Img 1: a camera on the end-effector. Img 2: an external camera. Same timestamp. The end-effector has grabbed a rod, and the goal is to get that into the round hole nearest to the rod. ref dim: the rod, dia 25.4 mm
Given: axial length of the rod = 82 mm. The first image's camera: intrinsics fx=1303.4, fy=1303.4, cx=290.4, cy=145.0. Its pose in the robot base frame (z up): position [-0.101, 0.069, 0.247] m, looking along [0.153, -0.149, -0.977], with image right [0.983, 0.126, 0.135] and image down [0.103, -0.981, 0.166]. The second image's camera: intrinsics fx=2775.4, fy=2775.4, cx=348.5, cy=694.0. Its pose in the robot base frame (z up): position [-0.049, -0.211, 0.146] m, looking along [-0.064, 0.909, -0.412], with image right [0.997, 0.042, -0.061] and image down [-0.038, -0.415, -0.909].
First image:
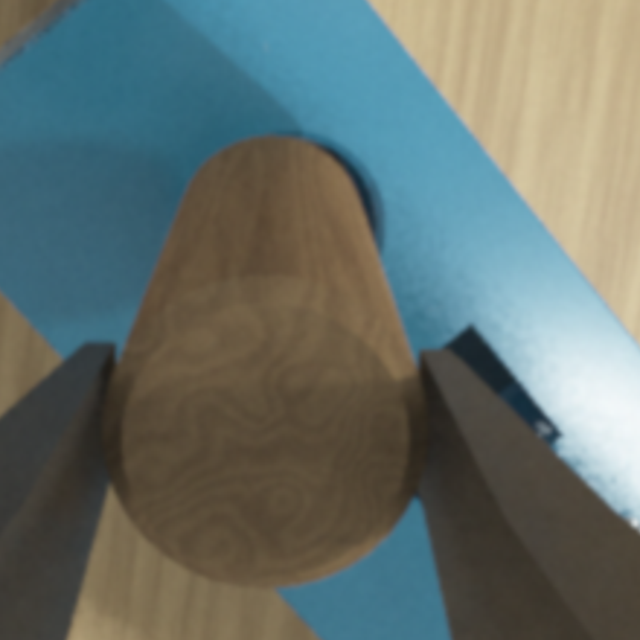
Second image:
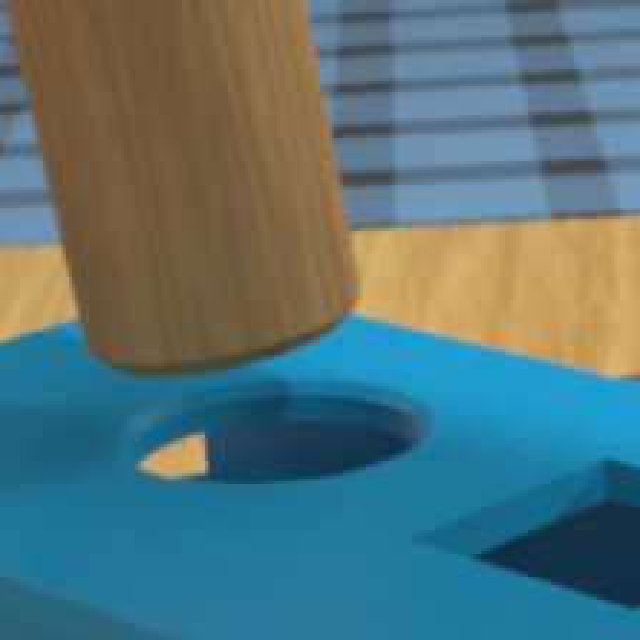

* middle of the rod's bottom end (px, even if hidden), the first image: [270, 224]
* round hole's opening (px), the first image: [288, 228]
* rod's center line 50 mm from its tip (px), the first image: [268, 325]
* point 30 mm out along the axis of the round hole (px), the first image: [320, 284]
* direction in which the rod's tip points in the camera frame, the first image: [-0.01, -0.14, 0.99]
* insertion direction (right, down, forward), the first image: [-0.14, -0.17, 0.98]
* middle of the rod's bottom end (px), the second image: [227, 335]
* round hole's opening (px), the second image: [274, 428]
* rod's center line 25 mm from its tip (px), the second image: [168, 61]
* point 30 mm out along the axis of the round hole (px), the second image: [249, 99]
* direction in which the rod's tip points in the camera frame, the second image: [0.19, 0.90, 0.39]
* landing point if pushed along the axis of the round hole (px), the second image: [234, 423]
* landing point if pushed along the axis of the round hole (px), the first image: [263, 211]
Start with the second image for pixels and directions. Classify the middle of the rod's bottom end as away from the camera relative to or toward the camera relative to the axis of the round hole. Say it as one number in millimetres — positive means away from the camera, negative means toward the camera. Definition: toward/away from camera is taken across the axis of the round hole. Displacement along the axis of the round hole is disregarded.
+2.5
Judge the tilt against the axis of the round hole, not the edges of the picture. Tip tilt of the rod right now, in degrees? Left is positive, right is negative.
-7°
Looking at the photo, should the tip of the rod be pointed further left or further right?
It should be pointed further left.
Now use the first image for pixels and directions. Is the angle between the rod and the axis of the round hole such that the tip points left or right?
right
